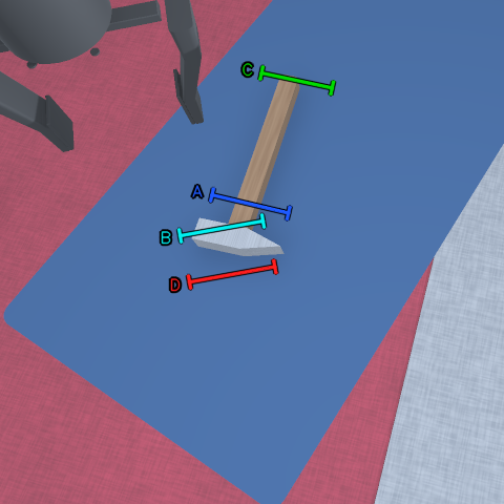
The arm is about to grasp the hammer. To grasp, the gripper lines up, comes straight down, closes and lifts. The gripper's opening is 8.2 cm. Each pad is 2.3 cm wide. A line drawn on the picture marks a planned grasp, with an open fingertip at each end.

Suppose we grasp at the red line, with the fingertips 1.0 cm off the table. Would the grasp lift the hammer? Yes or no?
No
